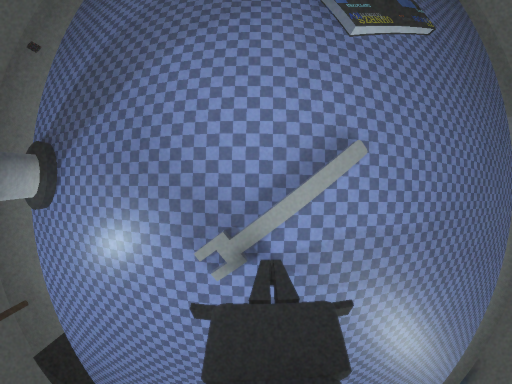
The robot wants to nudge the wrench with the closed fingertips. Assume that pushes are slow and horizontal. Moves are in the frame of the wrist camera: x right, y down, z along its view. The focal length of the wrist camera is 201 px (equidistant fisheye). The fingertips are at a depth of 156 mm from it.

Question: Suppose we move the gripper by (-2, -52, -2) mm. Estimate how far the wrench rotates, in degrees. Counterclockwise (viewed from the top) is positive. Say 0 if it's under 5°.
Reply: -18
